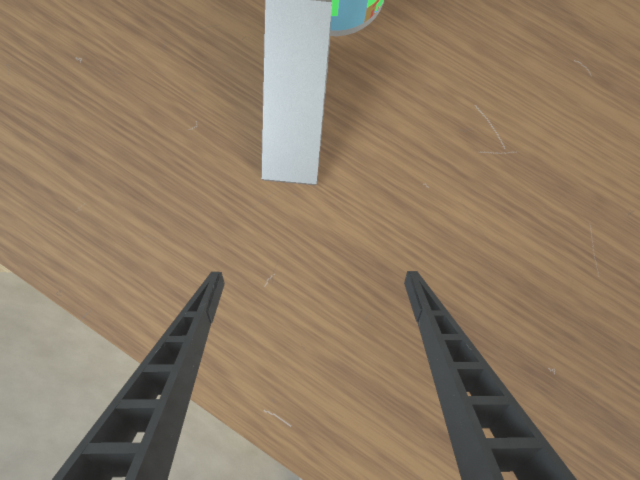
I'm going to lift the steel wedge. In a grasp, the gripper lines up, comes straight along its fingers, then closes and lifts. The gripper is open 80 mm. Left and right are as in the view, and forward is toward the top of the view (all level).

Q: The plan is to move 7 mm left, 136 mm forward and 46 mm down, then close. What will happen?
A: It's held firmly, and lifts cleanly.

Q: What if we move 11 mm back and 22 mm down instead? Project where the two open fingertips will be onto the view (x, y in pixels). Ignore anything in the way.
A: [234, 299] and [392, 298]

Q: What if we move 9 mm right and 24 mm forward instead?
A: [245, 224] and [423, 224]

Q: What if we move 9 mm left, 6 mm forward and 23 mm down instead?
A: [219, 266] and [374, 265]

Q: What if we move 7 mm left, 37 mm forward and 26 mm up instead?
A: [186, 176] and [402, 177]
